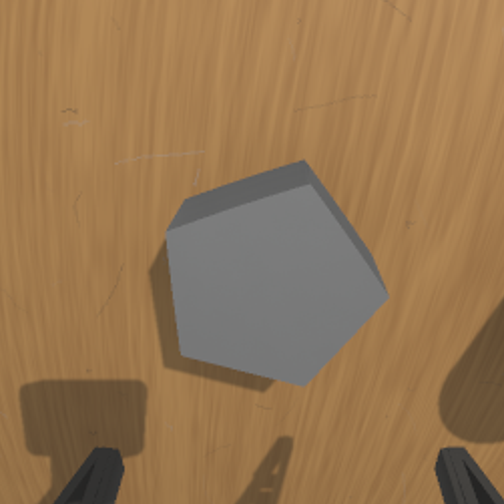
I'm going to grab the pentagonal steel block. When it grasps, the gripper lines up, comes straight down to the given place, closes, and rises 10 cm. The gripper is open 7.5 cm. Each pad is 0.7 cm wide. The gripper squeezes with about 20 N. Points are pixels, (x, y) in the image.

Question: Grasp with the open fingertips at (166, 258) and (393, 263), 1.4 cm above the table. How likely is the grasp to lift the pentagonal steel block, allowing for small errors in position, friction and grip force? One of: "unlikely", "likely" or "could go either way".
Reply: could go either way
